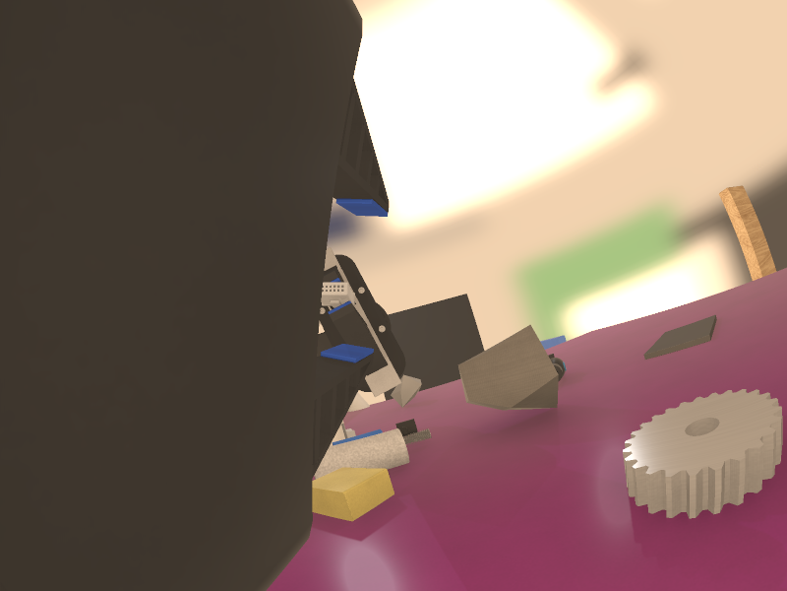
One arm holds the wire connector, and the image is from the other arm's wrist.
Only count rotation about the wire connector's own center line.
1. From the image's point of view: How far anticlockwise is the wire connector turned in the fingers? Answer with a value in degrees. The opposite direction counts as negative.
-27.9
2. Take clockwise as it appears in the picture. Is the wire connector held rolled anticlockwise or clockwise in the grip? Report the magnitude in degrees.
Clockwise, 27.9 deg
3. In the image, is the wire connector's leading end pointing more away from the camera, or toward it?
Toward
